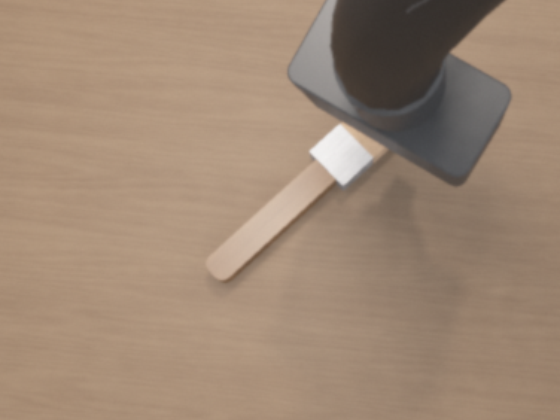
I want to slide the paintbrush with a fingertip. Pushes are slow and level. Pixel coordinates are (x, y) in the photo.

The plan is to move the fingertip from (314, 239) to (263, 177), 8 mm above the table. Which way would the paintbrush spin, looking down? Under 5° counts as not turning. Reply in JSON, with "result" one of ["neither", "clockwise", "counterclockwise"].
{"result": "clockwise"}
